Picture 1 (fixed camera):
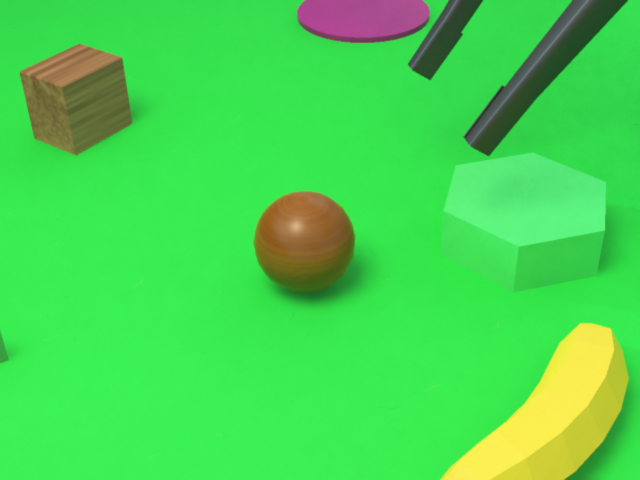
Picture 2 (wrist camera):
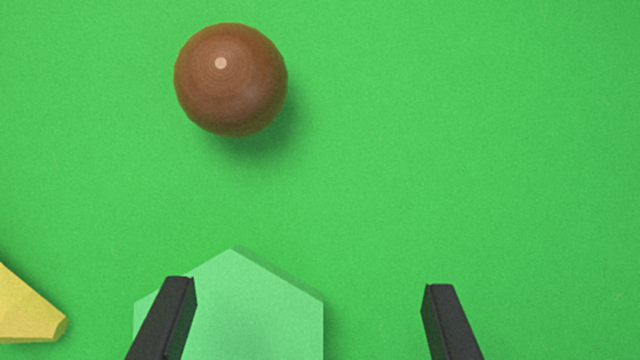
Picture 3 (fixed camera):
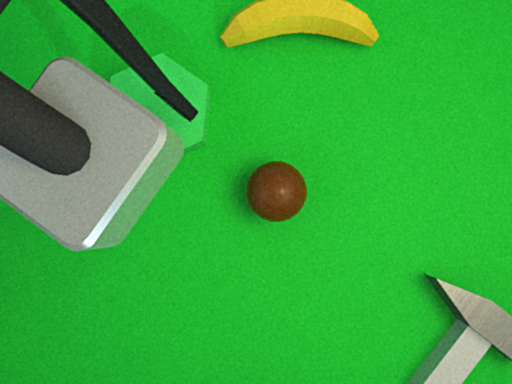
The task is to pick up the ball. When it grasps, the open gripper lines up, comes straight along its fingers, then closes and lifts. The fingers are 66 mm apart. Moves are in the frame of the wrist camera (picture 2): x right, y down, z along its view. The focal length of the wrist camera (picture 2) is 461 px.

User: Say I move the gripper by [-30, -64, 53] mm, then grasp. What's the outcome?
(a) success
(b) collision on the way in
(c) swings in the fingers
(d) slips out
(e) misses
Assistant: a

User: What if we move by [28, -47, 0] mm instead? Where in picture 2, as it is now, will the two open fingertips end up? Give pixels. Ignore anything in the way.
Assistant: [294, 129] and [520, 137]

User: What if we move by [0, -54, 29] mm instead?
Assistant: [218, 118] and [404, 124]
